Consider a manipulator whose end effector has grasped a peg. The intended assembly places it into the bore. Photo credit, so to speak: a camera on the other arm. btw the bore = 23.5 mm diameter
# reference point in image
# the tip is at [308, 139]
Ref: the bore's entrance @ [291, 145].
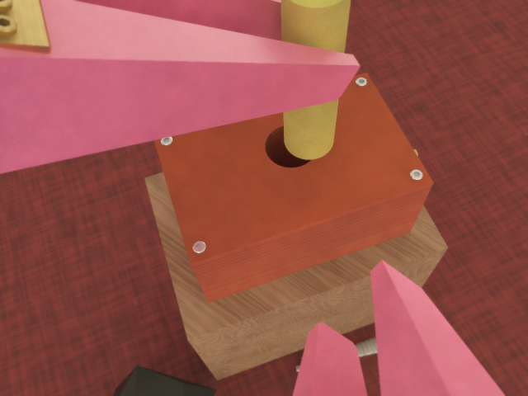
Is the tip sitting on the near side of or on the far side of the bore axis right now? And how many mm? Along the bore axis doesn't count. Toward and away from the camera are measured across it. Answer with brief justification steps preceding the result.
Tip at [308, 139], bore at [291, 145]
Gap along the axis ≈ 0.2 mm
Pushed straight in, it lands at [308, 139]
Its miss has a component of 6.8 px to the far side
Scale that way ≈ 1.81 px/mm
Offset = 6.8 / 1.81 = 3.8 mm
Answer: far side, 3.8 mm
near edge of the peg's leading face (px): [308, 159]
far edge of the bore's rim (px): [291, 124]
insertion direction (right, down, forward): [0.04, 0.49, 0.87]
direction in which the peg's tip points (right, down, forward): [0.04, 0.49, 0.87]
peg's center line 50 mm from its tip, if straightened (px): [312, 58]
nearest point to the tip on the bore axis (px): [291, 145]
